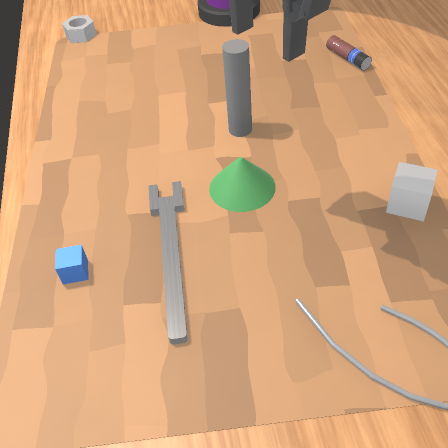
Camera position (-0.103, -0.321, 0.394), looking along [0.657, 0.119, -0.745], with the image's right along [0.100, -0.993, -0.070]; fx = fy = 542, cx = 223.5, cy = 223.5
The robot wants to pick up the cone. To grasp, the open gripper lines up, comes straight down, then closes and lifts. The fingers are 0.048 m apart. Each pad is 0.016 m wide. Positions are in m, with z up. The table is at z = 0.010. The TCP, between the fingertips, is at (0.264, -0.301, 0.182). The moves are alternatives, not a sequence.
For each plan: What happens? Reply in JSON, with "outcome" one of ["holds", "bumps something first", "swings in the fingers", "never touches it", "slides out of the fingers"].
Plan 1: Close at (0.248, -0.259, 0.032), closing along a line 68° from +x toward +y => {"outcome": "never touches it"}
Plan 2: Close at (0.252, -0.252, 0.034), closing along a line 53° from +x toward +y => {"outcome": "never touches it"}
